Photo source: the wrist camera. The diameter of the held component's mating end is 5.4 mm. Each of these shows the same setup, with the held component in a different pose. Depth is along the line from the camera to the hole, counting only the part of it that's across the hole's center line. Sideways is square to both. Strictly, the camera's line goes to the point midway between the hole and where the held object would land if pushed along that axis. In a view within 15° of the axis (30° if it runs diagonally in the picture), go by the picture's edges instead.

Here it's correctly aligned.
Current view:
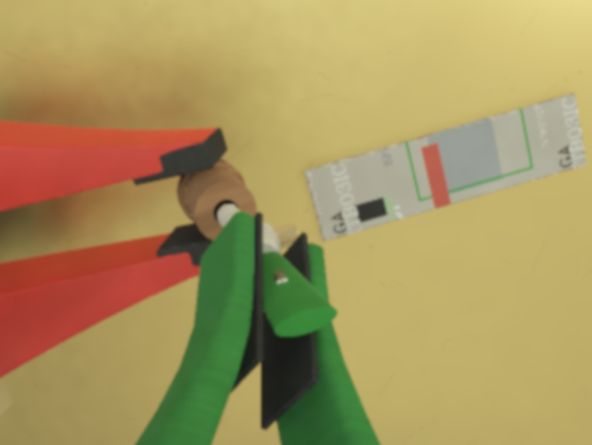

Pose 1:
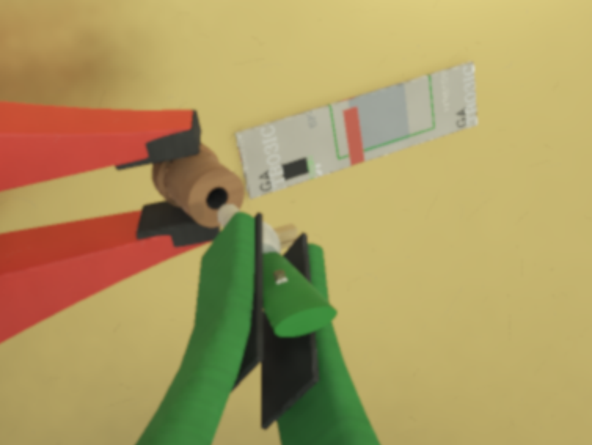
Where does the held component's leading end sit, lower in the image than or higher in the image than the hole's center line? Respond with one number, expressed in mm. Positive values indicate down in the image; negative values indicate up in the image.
+1.3

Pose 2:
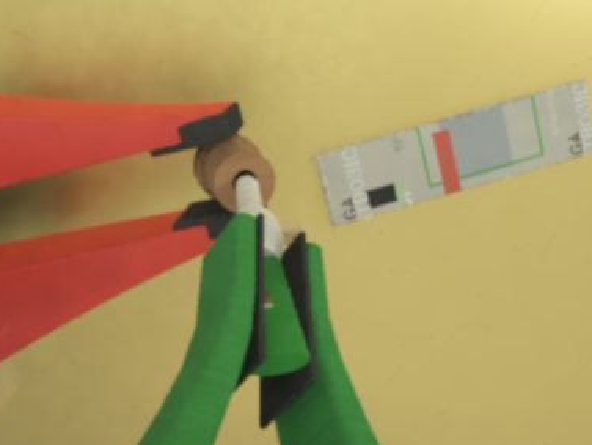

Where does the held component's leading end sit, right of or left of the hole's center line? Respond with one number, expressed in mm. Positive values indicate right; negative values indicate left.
-0.1

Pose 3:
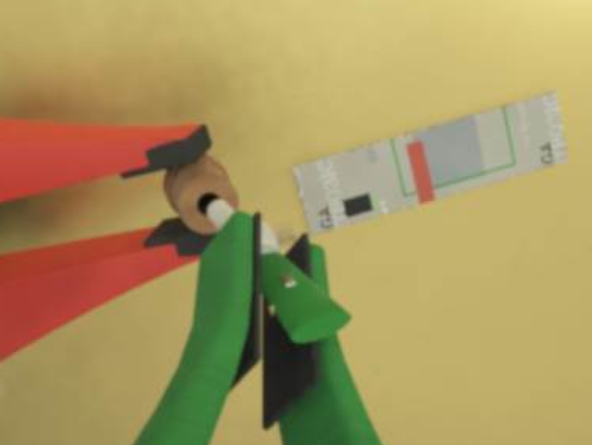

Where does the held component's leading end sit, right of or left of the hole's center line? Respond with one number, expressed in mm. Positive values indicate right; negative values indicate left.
+0.4

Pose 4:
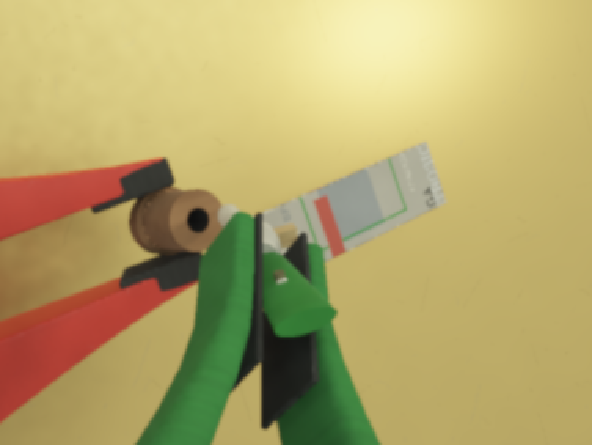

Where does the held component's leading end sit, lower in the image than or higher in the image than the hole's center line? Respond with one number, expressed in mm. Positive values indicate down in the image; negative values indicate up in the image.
-1.1

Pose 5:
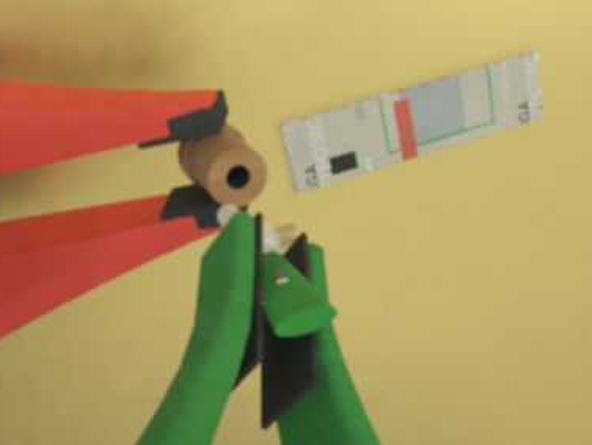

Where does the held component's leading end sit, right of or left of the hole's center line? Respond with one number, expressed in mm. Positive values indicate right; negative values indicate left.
-3.6
